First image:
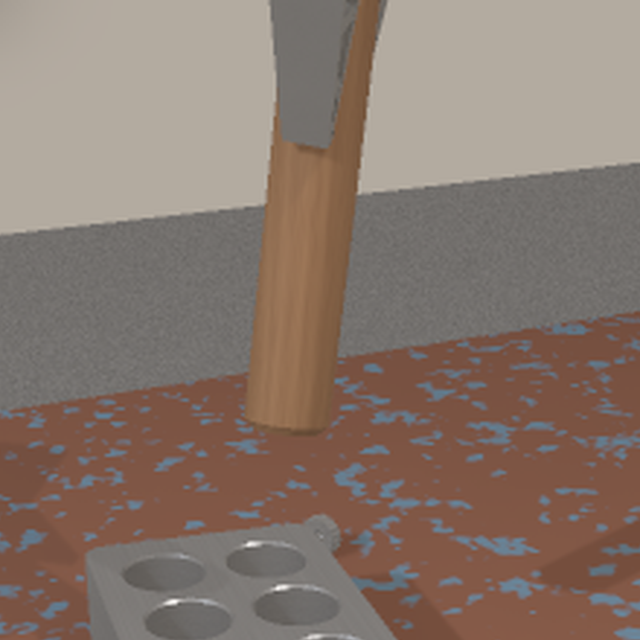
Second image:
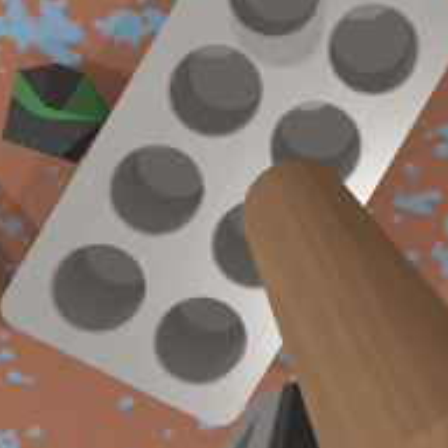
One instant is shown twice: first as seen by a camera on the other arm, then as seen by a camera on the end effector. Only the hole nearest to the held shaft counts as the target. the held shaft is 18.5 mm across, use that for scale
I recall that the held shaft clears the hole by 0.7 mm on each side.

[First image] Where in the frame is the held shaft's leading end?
[285, 430]
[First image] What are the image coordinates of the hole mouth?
[296, 604]
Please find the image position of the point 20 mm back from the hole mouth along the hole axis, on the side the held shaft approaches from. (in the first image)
[297, 525]
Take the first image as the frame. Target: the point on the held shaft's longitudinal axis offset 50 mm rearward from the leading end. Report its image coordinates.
[312, 186]
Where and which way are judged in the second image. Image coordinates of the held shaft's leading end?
[294, 207]
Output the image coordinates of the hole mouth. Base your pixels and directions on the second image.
[316, 147]
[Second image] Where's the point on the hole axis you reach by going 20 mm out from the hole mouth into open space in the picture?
[313, 174]
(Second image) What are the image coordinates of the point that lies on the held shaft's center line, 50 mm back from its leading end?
[361, 324]
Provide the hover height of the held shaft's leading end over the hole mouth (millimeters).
42.8 mm
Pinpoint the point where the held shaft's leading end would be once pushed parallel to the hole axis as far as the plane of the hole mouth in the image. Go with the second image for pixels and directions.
[304, 141]
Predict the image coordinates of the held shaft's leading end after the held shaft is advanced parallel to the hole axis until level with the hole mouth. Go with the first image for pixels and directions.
[284, 606]
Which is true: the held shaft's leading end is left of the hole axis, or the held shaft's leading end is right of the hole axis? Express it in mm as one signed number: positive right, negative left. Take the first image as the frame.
-2.8
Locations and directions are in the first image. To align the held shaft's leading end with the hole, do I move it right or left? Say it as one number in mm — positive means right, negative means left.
2.8
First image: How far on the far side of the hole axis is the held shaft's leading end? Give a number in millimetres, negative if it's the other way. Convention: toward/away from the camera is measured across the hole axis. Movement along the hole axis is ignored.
-1.0
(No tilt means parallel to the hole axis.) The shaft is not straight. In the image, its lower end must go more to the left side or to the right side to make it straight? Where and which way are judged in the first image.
right
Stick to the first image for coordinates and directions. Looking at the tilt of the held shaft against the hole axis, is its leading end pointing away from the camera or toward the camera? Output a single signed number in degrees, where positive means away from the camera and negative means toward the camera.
-11
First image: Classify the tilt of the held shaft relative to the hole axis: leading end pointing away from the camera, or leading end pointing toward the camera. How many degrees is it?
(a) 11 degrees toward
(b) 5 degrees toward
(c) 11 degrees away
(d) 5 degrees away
a
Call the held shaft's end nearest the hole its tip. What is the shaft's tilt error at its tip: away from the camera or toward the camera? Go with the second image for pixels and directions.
The tip is off by 5° away from the camera.
